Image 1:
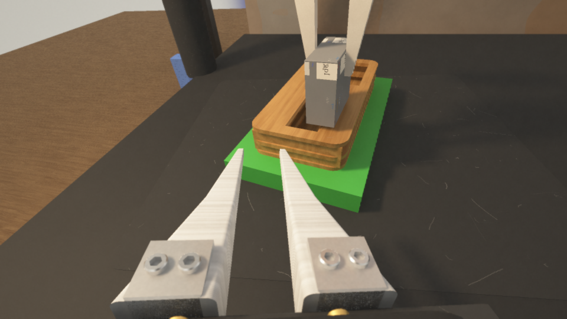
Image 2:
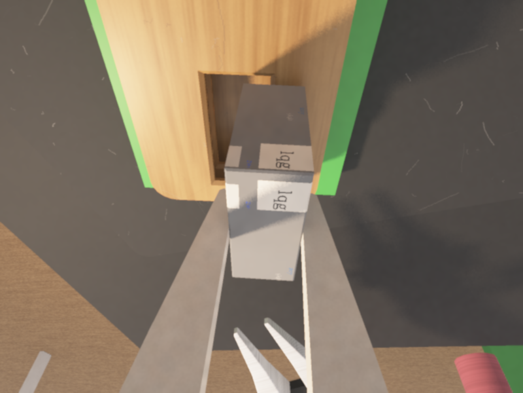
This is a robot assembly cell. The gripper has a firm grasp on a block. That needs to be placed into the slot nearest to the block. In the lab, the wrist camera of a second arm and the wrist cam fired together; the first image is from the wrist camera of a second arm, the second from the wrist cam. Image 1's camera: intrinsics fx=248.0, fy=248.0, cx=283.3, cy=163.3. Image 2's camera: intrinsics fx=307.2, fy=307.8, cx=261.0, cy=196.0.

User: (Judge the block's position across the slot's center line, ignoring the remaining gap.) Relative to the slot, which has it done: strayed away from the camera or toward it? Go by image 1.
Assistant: toward
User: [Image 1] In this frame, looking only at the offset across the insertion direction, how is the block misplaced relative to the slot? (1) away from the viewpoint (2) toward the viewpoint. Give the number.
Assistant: 2
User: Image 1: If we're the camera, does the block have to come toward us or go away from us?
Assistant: away from us
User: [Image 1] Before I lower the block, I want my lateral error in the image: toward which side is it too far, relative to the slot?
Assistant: The right.
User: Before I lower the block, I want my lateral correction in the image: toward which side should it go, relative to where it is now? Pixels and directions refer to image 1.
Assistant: The left.
